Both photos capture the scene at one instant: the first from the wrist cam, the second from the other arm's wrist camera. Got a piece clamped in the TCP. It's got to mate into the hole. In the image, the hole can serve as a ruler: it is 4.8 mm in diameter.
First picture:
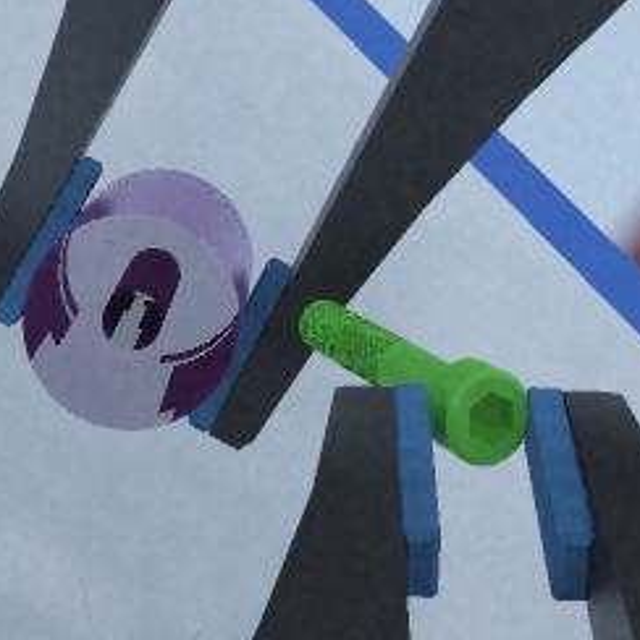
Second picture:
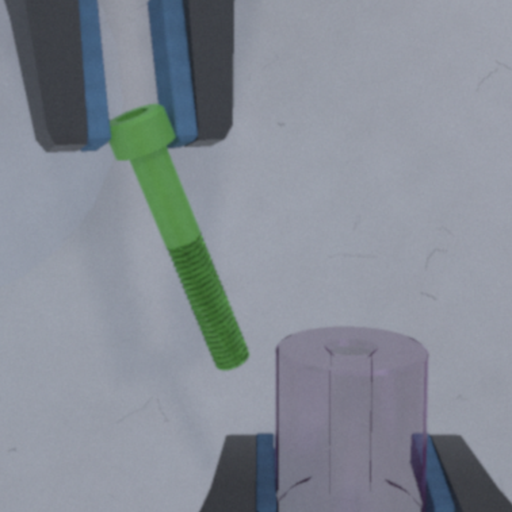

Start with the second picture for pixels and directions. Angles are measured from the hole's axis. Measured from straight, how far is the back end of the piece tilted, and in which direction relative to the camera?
13°, toward the camera

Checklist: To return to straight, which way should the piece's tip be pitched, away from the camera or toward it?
The tip should be pitched 13° toward the camera.

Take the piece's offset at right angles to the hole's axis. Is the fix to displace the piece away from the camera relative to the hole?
Yes

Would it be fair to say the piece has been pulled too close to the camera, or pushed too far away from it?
pulled
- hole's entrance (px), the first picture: x=130, y=323
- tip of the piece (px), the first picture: x=321, y=324
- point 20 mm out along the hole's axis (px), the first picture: x=95, y=396
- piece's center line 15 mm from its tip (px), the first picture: x=401, y=369
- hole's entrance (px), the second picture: x=351, y=346
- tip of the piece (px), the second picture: x=233, y=360
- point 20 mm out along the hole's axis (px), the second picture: x=353, y=173
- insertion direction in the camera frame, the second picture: [0.00, 0.99, 0.10]
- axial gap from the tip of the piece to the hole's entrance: 1 mm
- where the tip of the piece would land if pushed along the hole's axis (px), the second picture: x=233, y=368
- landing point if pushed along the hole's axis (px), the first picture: x=321, y=321

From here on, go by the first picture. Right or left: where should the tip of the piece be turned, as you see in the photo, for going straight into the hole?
right

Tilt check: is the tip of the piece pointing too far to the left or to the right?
left

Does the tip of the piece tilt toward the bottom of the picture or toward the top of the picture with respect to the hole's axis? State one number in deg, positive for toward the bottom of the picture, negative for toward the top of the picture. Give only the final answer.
1
